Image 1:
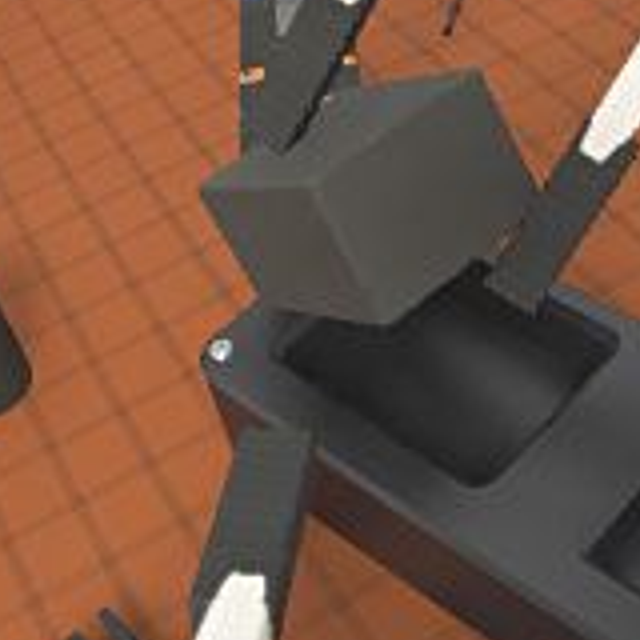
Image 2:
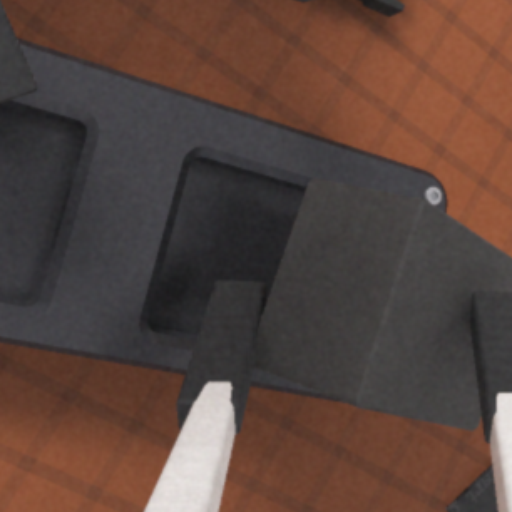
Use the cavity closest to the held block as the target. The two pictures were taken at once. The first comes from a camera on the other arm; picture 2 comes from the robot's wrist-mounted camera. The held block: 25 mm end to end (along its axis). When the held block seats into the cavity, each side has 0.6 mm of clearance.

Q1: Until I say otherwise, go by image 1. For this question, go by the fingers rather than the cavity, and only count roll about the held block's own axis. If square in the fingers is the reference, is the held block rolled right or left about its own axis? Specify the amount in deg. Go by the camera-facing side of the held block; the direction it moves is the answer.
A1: Left, 27°

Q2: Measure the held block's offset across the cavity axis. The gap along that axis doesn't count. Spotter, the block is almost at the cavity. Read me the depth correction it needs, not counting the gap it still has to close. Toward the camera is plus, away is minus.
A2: +9 mm

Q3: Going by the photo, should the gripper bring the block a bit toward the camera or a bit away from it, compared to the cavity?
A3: A bit toward the camera, 9 mm.

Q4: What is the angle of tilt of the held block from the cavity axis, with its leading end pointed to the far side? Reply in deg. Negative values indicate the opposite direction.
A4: -25

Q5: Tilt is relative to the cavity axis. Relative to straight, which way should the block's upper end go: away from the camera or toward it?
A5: Its upper end should go toward the camera.

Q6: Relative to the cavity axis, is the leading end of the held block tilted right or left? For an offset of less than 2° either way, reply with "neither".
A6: Right

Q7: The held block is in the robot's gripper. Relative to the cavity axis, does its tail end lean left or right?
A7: Left

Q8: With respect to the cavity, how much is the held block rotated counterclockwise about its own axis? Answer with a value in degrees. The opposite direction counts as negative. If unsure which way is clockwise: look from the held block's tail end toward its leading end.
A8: -6
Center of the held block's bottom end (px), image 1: x=396, y=257
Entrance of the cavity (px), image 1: x=441, y=345
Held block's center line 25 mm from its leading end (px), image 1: x=327, y=130
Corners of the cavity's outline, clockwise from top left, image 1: x=273, y=349, x=410, y=231, x=614, y=340, x=479, y=482
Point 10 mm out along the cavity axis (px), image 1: x=435, y=306
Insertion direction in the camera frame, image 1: [0.05, 0.67, 0.74]
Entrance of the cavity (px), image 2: x=281, y=268
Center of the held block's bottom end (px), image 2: x=346, y=295
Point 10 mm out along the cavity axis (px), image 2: x=296, y=271
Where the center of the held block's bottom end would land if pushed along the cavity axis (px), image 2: x=322, y=289
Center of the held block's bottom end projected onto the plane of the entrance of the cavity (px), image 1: x=406, y=312
